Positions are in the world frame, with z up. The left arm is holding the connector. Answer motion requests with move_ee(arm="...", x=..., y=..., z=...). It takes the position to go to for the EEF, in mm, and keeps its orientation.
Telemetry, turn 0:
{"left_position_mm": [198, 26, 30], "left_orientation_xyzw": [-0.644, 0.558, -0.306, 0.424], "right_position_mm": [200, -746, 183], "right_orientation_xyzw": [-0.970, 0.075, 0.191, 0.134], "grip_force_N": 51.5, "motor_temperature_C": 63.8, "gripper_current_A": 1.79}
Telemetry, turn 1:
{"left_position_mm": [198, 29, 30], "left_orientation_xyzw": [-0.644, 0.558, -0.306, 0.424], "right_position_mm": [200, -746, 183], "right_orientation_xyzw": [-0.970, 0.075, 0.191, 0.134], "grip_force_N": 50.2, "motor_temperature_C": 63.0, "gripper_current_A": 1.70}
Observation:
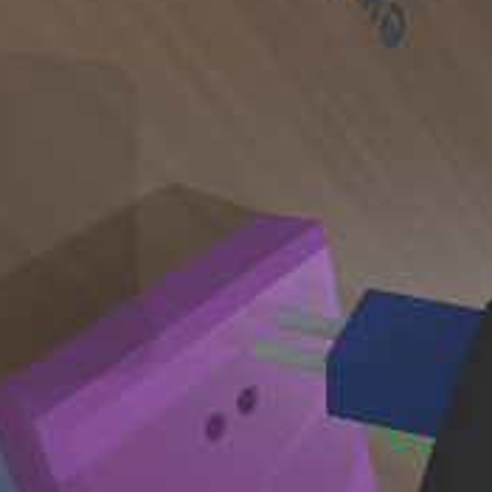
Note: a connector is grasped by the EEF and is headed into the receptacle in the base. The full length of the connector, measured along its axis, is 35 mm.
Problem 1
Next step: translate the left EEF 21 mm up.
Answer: move_ee(arm="left", x=198, y=29, z=51)
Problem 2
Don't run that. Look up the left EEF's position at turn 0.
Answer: [198, 26, 30]
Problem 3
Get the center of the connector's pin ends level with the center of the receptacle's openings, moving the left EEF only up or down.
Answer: move_ee(arm="left", x=198, y=29, z=22)
